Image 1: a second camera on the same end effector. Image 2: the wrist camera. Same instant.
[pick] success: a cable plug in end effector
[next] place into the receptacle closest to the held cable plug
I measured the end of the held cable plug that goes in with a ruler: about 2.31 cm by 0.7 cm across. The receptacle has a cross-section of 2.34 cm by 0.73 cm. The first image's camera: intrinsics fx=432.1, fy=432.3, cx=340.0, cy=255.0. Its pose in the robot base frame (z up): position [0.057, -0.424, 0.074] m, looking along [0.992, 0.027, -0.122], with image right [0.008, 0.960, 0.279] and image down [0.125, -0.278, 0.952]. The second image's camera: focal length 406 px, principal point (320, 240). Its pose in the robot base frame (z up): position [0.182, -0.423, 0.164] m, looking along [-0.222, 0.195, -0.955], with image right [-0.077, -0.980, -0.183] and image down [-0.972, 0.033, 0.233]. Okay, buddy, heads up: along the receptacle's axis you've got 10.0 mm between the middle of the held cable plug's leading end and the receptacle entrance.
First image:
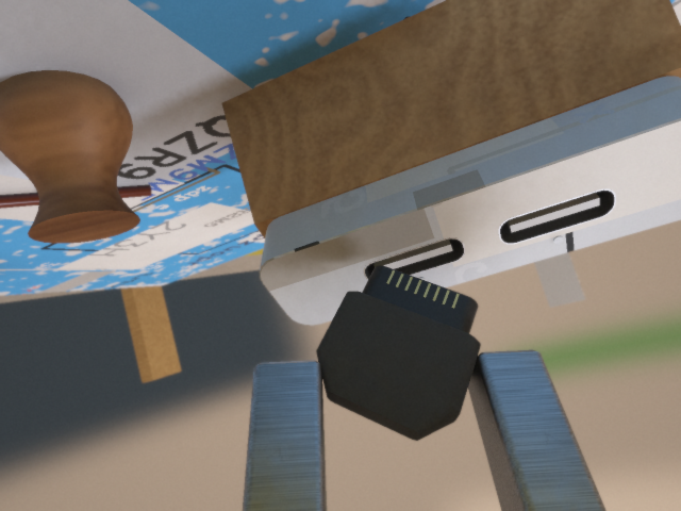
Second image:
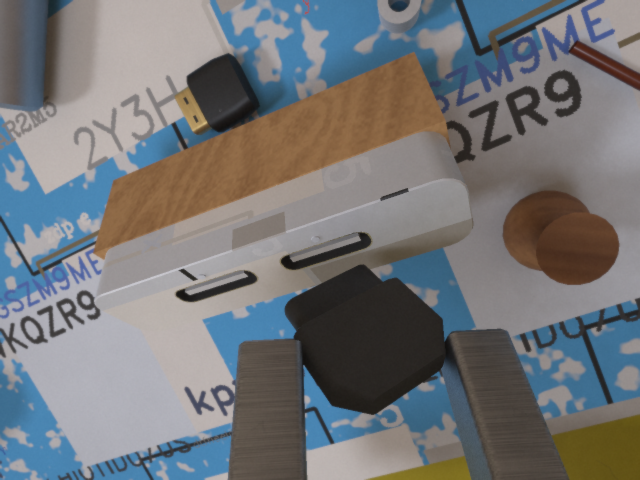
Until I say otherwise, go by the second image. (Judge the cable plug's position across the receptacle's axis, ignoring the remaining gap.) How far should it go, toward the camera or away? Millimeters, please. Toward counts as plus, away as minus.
+1.4 mm
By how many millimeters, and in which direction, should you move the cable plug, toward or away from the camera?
1.4 mm toward the camera
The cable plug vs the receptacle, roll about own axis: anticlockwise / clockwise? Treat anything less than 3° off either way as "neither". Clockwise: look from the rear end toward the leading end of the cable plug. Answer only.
Clockwise
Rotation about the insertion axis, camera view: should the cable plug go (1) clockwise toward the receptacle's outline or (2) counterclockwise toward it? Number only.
2
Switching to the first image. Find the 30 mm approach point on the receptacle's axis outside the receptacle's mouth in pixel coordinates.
(437, 374)
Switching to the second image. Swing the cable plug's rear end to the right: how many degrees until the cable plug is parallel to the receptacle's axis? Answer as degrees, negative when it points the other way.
-27.3
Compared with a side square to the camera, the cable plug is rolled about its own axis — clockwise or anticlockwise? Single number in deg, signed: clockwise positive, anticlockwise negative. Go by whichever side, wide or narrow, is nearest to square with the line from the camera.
24.5
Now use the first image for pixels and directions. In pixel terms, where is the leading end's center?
(424, 288)
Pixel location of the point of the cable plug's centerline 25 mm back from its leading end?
(379, 395)
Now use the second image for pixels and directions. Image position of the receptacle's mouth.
(325, 252)
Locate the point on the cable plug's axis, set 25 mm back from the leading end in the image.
(395, 368)
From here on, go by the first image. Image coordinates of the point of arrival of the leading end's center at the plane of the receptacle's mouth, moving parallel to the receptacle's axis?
(417, 257)
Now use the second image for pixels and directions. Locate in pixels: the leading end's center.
(327, 290)
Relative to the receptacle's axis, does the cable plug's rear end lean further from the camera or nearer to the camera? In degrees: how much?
Nearer, 11.5°
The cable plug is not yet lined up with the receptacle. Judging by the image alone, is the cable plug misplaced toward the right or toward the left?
Toward the left
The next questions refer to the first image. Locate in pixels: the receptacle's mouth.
(413, 262)
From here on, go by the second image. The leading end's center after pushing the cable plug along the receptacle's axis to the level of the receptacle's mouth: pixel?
(322, 255)
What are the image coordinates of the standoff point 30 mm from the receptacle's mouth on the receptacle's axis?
(341, 371)
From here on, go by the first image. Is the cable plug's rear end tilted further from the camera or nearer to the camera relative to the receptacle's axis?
Further
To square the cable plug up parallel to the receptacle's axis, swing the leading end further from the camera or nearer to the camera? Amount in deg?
Further, 6.2°
